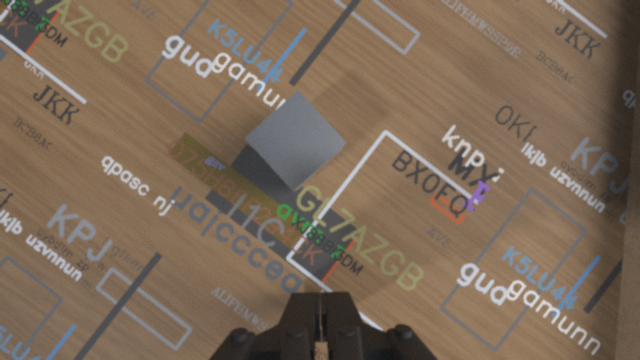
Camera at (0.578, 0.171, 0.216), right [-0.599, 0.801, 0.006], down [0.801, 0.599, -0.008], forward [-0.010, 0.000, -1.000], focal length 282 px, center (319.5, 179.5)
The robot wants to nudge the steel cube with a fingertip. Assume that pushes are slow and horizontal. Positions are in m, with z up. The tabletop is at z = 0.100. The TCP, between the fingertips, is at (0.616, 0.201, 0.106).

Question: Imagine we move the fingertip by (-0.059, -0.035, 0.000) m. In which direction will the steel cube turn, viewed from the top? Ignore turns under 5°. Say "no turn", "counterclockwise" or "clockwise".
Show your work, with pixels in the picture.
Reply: The push goes from (320, 304) to (338, 129).
In the picture, it goes mostly up.
The center of mass is at (298, 145).
The push's line passes right of the center of mass.
Pushing up, right of the center of mass, turns it counterclockwise.
Answer: counterclockwise
